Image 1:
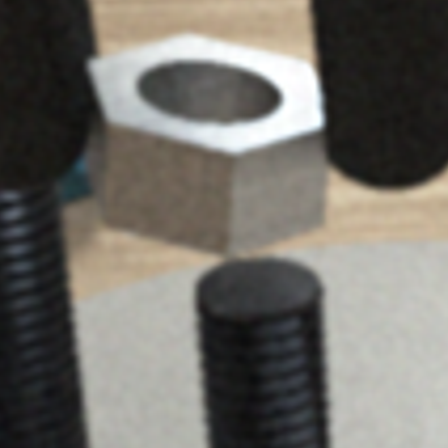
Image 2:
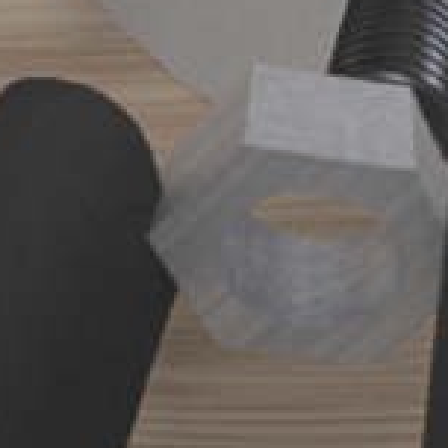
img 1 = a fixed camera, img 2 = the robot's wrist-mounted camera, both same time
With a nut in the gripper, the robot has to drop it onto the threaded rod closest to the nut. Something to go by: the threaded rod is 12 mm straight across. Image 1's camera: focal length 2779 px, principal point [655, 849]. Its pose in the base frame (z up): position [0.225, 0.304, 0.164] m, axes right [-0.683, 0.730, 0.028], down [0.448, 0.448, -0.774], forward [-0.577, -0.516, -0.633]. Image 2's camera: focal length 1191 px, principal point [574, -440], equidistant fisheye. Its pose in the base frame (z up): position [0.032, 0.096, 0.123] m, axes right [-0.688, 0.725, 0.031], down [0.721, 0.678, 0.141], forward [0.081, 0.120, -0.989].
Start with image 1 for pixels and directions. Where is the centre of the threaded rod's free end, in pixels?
[258, 284]

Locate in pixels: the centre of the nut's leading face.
[204, 199]

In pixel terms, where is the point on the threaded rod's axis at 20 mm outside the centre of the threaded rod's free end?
[243, 72]

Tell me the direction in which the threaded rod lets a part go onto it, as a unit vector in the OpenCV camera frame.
[-0.03, 0.77, 0.63]

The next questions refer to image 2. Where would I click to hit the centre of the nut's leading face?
[314, 175]

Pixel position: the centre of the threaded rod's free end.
[384, 133]

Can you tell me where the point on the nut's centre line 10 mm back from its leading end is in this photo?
[310, 262]

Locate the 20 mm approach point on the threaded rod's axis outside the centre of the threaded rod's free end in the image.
[353, 299]

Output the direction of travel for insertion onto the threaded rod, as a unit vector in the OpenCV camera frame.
[-0.03, -0.14, 0.99]

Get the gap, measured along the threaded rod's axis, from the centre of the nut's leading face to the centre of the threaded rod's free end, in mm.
8 mm

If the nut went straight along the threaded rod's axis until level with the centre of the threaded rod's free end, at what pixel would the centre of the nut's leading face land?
[329, 119]

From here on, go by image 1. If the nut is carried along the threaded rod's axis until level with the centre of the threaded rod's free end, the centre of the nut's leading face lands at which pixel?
[210, 277]

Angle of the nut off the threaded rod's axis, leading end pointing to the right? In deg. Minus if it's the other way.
-7

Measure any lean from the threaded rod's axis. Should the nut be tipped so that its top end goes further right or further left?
left

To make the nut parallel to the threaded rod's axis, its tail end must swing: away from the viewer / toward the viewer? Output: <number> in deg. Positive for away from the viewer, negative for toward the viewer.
1

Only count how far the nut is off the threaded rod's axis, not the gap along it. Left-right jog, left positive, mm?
-4 mm

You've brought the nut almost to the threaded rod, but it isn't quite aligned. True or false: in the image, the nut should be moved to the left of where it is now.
False

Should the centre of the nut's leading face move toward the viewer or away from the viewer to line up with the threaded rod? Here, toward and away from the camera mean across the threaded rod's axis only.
Toward

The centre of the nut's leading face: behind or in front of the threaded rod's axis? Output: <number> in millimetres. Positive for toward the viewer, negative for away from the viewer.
-2
